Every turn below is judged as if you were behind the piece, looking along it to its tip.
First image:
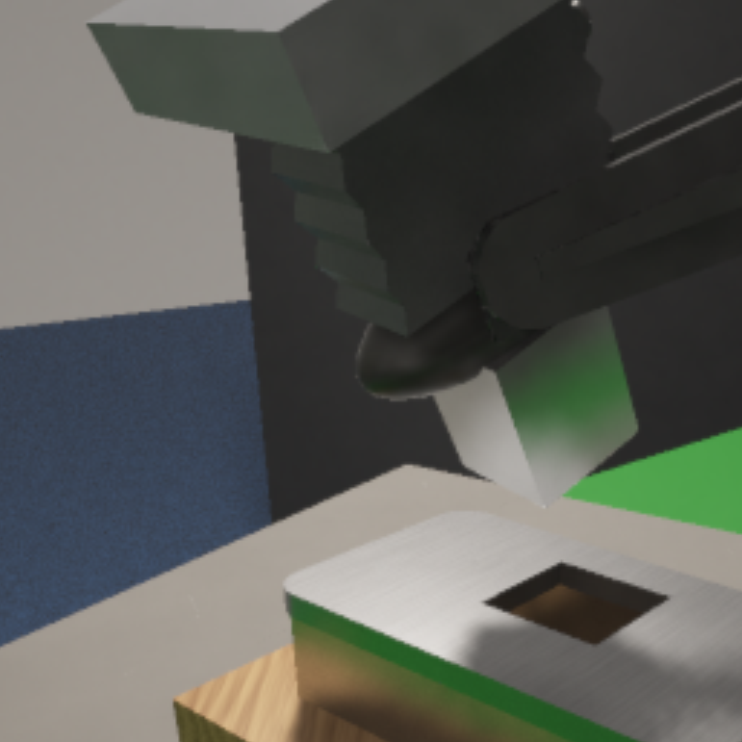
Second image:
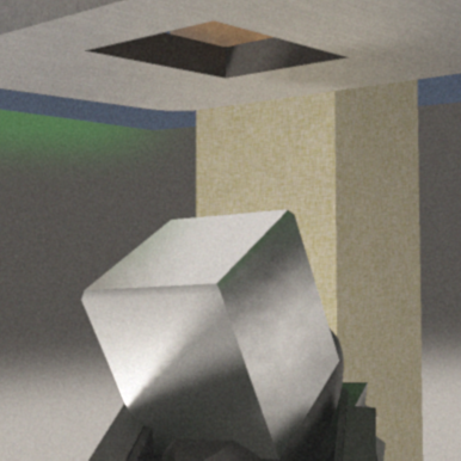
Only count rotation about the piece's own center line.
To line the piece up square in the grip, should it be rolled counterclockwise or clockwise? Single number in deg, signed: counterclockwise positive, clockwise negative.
-19
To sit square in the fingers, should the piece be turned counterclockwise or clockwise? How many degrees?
clockwise, 19°
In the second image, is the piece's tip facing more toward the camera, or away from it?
toward
